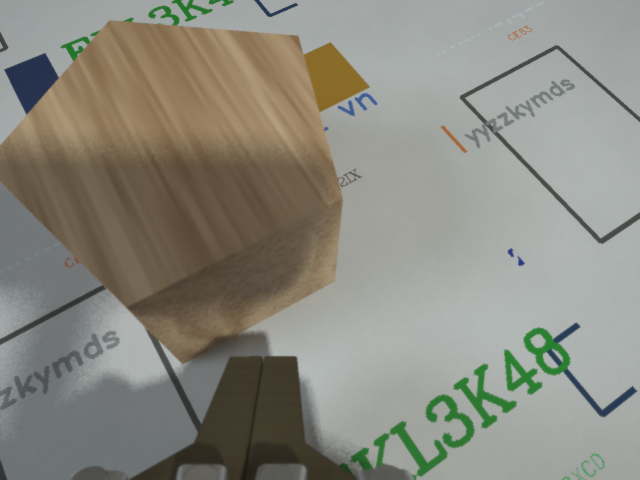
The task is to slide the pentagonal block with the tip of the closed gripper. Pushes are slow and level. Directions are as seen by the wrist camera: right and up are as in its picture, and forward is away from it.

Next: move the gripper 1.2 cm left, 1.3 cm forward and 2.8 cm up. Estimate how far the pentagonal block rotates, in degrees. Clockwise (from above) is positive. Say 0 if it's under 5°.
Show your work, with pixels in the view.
The push goes from [265, 405] to [221, 268].
In the view, it goes mostly up.
The center of mass is at [195, 189]. Projected to the push's height, it's at [197, 194].
The push's line passes through the center of mass.
Pushing up, through the center of mass, slides it with almost no turn.
Answer: 0
